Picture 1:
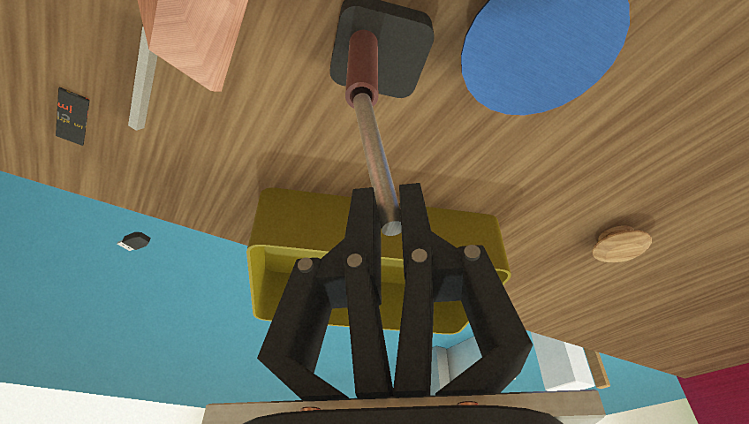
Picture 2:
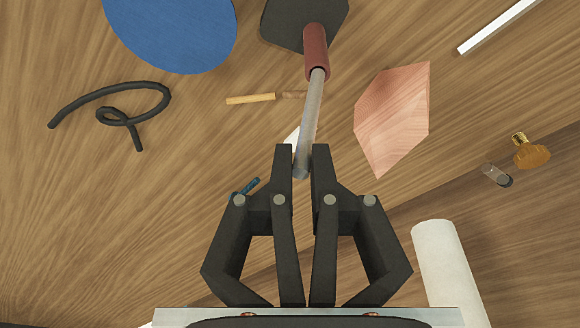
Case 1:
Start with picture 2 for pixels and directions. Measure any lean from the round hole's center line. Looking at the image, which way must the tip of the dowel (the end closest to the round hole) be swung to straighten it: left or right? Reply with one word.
left
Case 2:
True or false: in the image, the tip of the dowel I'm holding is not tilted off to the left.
True
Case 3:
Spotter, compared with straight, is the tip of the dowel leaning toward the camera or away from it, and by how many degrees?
Away from the camera, 2°
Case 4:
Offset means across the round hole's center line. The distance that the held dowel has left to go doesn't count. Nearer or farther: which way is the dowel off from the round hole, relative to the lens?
Nearer
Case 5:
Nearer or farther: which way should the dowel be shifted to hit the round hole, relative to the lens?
Farther
